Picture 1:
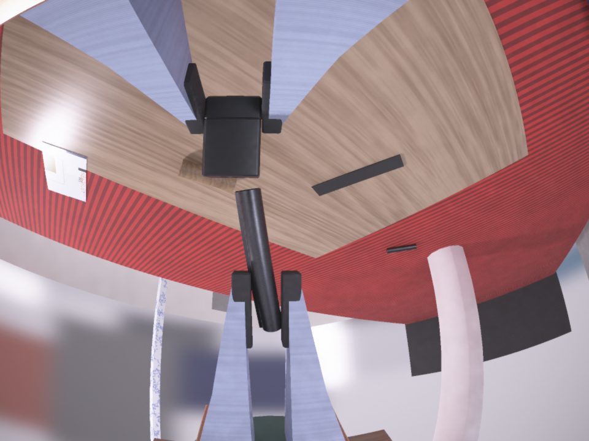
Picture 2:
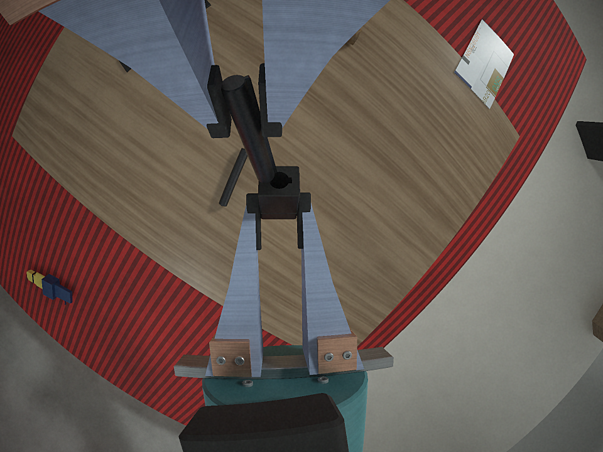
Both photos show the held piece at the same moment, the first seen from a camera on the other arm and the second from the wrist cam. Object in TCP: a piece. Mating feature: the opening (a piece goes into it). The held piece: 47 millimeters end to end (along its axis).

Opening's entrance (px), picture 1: [232, 177]
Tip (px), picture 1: [249, 189]
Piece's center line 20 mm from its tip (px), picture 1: [259, 252]
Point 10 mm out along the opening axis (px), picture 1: [232, 209]
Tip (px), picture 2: [265, 175]
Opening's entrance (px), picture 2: [279, 180]
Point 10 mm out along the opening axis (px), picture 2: [279, 166]
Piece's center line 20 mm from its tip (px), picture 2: [254, 144]
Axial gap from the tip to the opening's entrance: 0.37 cm
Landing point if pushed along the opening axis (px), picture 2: [266, 180]
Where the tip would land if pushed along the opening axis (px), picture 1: [249, 177]
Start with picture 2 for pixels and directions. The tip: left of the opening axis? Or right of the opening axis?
Left
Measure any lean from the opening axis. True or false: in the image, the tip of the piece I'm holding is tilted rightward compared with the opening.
True
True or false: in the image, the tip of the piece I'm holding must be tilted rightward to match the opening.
False
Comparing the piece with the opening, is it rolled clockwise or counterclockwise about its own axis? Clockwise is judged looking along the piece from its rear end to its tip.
Counterclockwise
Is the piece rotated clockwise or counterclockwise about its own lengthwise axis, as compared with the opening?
Counterclockwise
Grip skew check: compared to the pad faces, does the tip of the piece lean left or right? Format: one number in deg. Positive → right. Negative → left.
9
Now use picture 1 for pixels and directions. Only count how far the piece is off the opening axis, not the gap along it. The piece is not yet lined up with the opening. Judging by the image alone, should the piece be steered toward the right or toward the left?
Toward the left
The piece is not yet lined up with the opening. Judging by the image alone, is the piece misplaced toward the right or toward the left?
Toward the right
